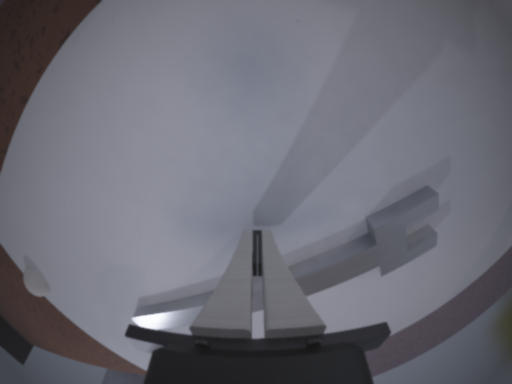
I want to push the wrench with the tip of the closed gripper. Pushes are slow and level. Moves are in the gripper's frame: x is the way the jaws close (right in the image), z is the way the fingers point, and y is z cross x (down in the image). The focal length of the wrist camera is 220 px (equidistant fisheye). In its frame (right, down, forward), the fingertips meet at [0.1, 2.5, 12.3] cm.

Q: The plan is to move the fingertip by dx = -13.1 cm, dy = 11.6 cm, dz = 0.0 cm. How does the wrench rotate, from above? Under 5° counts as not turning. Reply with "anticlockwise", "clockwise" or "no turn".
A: no turn
